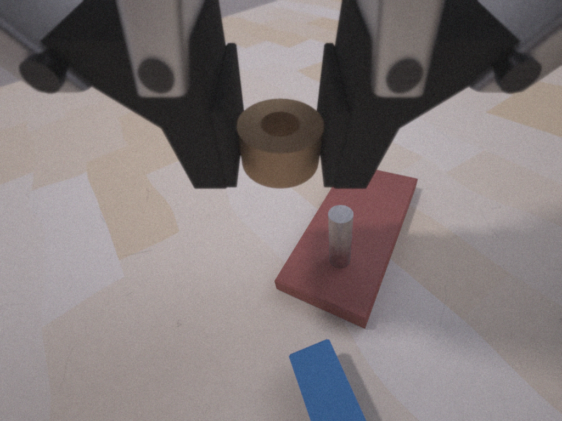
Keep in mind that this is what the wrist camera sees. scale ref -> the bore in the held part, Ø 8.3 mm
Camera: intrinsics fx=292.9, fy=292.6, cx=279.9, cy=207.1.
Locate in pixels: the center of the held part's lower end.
(280, 160)

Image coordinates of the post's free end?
(340, 213)

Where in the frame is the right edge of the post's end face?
(353, 213)

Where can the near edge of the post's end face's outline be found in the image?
(342, 223)

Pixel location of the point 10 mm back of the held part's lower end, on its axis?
(280, 125)

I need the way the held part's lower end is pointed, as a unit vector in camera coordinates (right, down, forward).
[0.00, 0.60, 0.80]

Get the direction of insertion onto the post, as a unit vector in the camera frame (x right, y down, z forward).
[0.13, 0.69, 0.71]

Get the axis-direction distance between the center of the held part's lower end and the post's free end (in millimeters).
19.2 mm

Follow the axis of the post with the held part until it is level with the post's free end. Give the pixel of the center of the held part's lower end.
(289, 214)

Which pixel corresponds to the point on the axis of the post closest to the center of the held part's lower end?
(341, 157)

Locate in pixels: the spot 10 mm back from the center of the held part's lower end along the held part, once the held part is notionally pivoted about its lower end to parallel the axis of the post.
(274, 122)

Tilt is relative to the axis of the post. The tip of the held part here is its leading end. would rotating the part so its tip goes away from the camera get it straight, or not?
no

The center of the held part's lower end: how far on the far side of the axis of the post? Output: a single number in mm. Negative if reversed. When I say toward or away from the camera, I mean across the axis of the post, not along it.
1.0

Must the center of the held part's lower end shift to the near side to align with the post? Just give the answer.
Yes

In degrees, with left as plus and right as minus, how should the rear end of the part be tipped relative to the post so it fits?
+7.8°

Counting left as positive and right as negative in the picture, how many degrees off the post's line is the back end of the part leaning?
-7.8°
